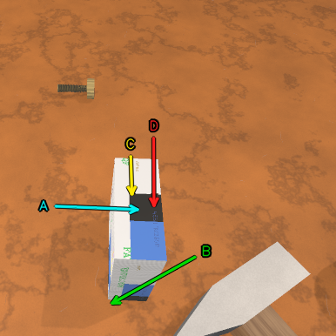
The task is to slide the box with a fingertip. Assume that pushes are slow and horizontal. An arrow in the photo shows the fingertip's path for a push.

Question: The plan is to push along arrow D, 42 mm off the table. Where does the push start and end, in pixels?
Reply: From (153, 137) to (154, 205)

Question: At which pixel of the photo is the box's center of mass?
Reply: (131, 233)

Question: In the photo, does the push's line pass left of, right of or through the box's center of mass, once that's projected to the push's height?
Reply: Right of it

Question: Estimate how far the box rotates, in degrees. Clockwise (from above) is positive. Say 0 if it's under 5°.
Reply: 7
